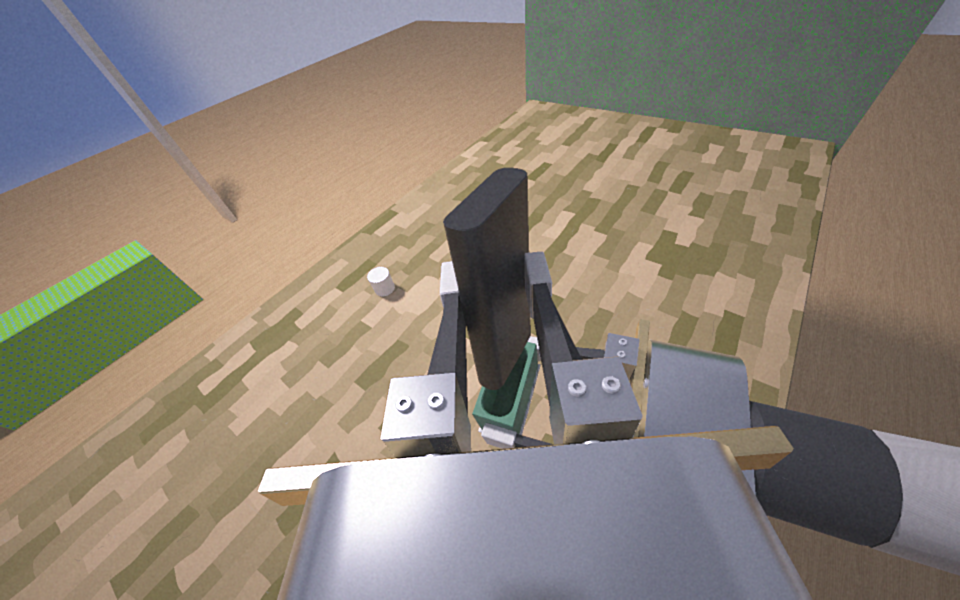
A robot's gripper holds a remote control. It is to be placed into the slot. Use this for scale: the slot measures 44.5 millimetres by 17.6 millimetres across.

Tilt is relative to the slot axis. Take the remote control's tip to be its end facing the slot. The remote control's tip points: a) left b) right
a
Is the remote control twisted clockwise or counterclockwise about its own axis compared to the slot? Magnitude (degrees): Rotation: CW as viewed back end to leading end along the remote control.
Clockwise, 9°
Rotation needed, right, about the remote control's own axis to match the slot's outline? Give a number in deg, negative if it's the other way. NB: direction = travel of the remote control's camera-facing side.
9
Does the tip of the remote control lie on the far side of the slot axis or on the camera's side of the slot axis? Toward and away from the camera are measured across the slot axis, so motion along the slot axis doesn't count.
Camera's side
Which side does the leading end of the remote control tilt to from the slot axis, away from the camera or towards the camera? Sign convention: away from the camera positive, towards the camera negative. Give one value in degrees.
-10
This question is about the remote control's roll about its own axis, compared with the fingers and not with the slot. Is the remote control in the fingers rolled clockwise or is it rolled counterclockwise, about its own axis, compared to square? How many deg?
Clockwise, 32°
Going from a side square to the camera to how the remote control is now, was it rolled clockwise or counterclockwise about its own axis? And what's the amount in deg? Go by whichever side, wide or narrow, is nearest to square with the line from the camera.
Clockwise, 32°
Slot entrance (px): [505, 377]
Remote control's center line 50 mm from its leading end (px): [497, 277]
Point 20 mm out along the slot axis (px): [501, 362]
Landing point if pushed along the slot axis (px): [511, 380]
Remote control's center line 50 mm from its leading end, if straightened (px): [491, 296]
